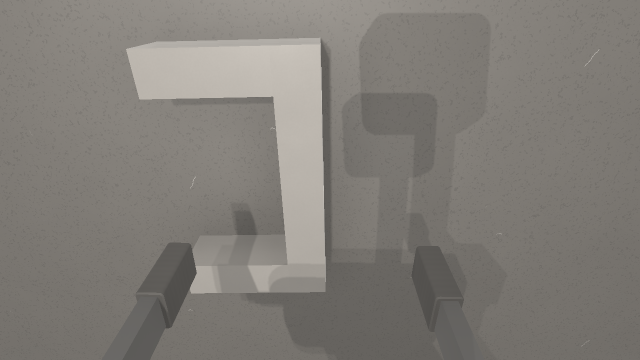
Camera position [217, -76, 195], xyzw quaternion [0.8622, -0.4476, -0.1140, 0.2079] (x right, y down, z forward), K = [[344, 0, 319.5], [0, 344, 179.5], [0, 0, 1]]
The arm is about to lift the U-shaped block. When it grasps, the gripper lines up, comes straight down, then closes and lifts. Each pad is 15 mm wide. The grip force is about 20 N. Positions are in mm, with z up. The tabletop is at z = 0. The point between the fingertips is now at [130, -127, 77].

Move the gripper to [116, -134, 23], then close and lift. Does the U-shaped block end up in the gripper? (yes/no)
yes

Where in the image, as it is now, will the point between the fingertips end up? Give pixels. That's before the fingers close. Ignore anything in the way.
[304, 219]

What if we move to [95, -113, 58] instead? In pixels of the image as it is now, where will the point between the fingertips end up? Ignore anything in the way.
[245, 265]

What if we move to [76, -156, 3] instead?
[300, 256]

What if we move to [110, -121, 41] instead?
[278, 234]

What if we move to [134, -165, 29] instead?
[365, 229]

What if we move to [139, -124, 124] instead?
[303, 337]

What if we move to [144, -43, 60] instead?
[152, 115]

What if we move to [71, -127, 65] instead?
[244, 313]
